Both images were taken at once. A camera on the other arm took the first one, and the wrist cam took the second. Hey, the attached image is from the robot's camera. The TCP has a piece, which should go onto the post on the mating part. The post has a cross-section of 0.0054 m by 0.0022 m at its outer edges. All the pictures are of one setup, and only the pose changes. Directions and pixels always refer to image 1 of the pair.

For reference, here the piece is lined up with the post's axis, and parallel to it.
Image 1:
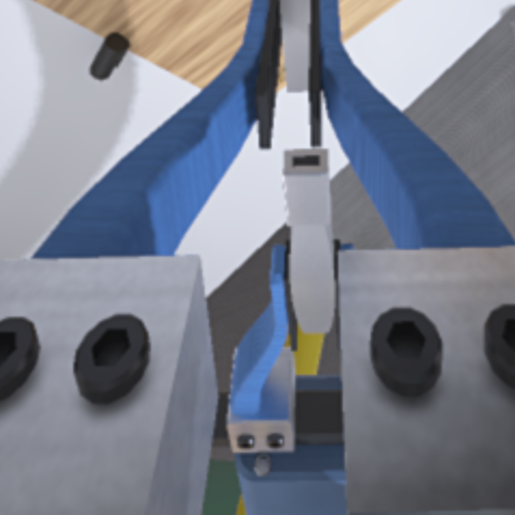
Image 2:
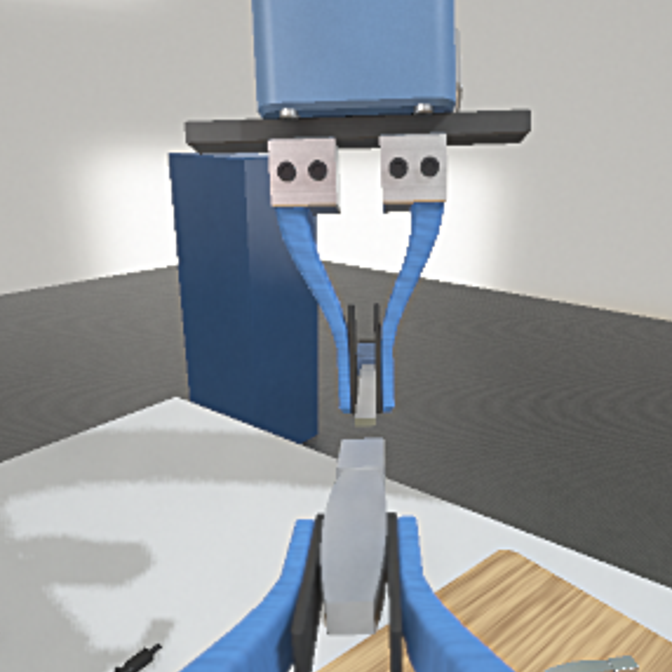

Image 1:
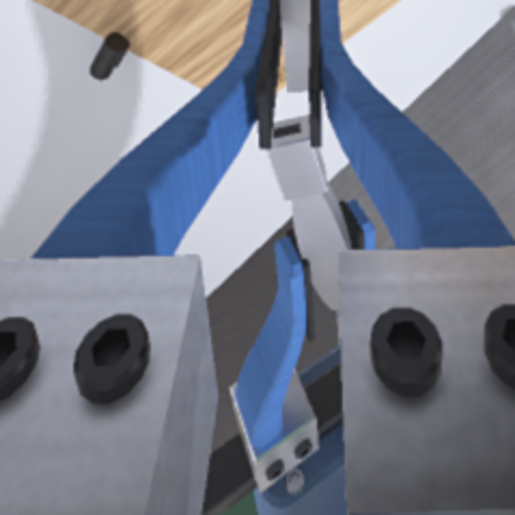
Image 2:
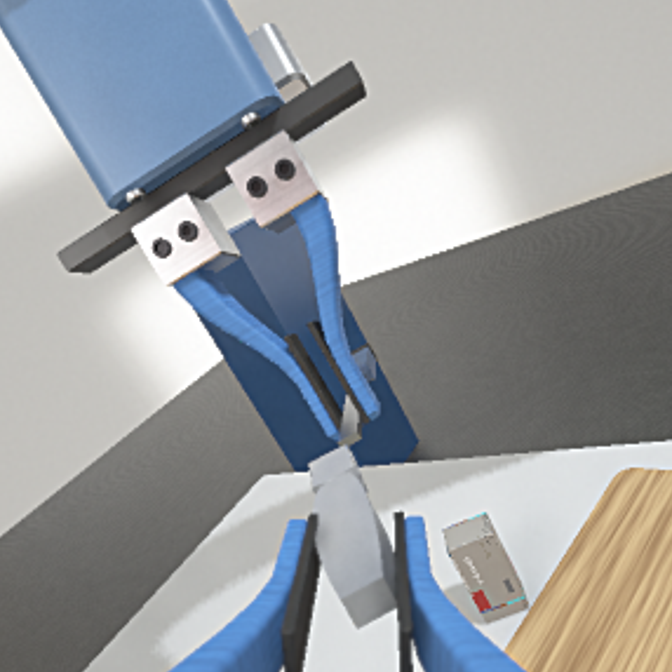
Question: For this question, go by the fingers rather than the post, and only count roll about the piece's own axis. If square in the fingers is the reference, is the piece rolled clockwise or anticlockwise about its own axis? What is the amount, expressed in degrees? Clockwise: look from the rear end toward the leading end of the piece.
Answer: Anticlockwise, 24°
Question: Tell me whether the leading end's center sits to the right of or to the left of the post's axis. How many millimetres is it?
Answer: Left, 3.4 mm
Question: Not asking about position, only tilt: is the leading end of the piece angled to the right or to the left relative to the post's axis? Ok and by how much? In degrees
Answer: Left, 10°
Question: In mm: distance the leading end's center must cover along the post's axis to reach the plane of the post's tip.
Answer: 11.4 mm

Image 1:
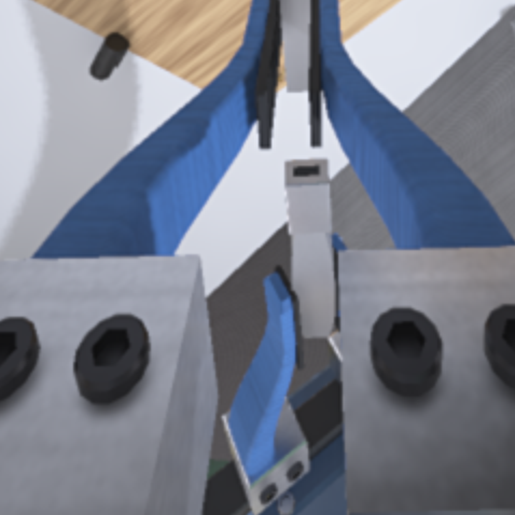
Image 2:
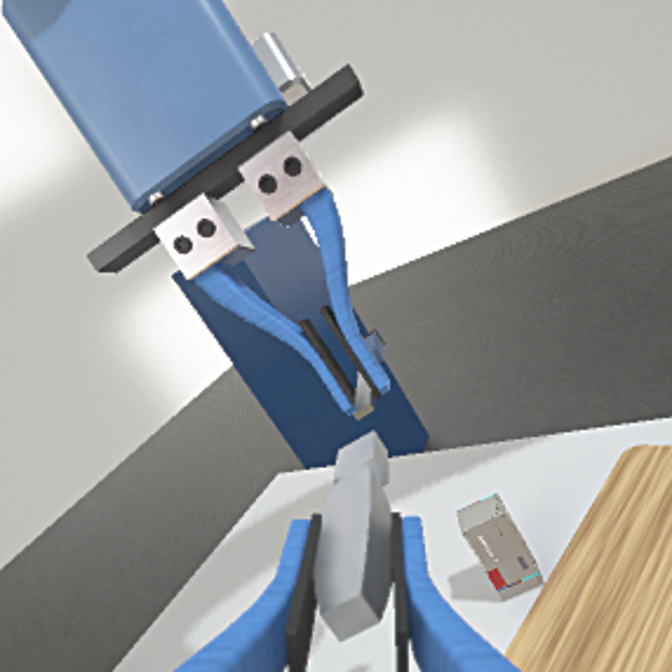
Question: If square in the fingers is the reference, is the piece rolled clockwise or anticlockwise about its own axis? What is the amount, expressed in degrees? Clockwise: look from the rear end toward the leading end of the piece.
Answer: Anticlockwise, 29°
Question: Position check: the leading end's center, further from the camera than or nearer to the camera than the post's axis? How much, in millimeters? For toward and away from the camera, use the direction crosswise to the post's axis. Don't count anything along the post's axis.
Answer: Further, 1.3 mm
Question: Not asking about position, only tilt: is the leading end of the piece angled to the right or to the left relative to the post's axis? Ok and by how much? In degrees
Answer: 0°
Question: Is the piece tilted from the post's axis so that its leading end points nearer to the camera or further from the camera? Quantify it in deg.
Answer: 0°
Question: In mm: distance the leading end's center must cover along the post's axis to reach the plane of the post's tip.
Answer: 25.1 mm

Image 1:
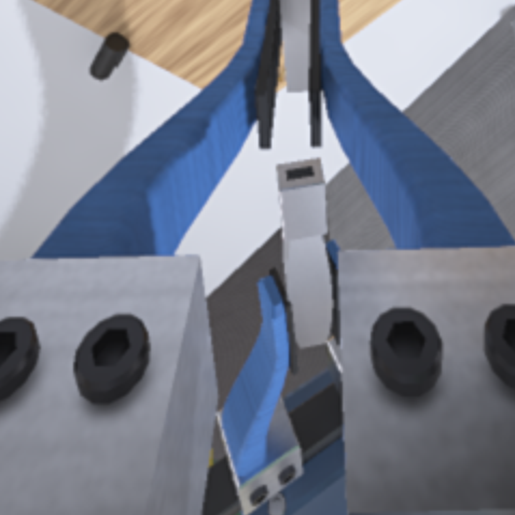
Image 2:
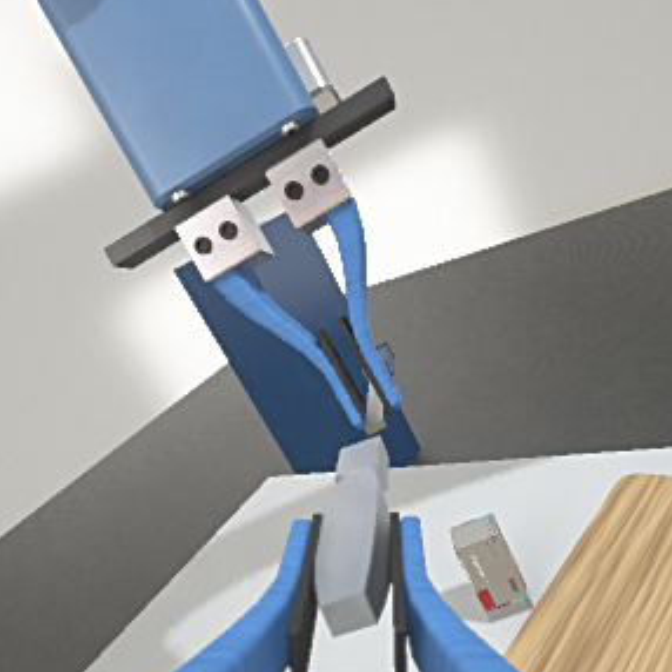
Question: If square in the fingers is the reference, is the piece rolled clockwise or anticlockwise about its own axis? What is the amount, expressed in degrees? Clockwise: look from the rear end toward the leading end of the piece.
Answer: Anticlockwise, 19°
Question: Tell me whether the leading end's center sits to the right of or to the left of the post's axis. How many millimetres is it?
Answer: Left, 1.4 mm
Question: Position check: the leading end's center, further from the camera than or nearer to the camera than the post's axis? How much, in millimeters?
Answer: Nearer, 1.7 mm
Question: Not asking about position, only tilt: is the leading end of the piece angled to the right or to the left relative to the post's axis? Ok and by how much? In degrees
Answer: 0°
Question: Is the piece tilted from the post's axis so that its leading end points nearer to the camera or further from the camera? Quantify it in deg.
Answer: 0°
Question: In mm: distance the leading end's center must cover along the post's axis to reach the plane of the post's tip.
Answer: 21.6 mm

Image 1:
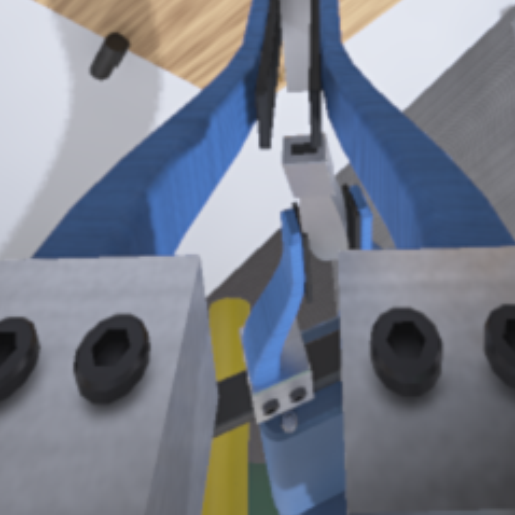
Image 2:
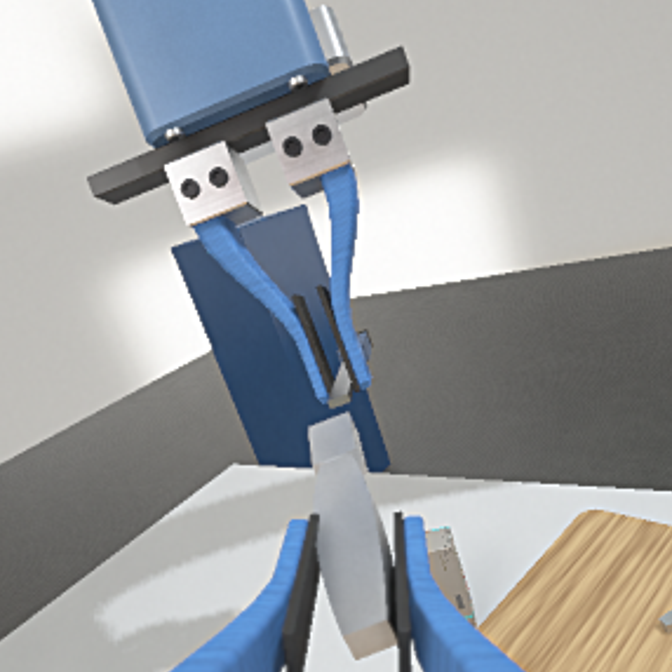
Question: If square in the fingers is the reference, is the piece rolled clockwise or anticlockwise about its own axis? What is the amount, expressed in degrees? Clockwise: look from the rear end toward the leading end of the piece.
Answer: Anticlockwise, 18°
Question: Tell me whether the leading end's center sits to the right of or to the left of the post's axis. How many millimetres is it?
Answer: Left, 0.2 mm
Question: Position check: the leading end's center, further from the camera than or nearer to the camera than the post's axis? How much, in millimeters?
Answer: Further, 1.6 mm
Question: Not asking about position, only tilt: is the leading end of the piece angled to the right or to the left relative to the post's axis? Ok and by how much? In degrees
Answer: Left, 6°
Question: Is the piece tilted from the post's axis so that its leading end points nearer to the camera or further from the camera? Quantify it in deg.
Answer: Nearer, 13°
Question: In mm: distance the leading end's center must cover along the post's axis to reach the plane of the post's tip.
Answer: 18.7 mm

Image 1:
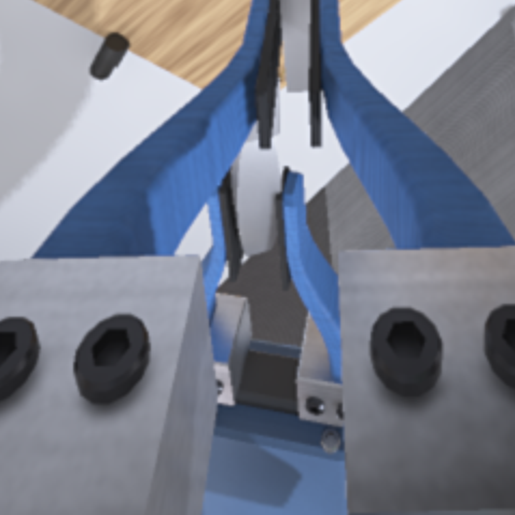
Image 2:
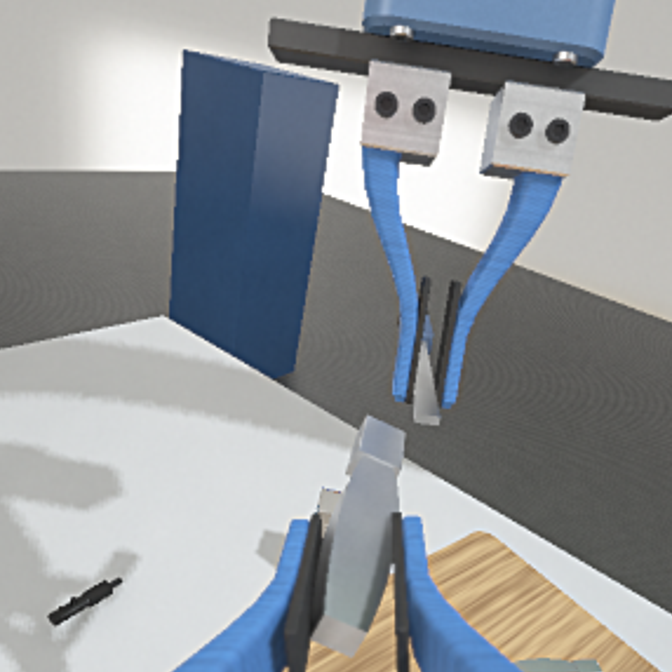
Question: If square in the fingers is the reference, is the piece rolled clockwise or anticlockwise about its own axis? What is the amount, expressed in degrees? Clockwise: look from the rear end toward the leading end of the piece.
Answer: Clockwise, 27°
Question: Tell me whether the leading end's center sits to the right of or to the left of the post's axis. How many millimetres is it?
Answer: Left, 9.0 mm
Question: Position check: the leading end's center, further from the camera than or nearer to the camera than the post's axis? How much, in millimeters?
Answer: Further, 5.9 mm
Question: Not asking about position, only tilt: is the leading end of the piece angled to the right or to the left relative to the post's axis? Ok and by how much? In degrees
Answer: Right, 4°
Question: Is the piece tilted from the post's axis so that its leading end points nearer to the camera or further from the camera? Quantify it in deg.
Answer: Nearer, 3°
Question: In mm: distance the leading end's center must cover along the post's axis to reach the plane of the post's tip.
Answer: 0.6 mm
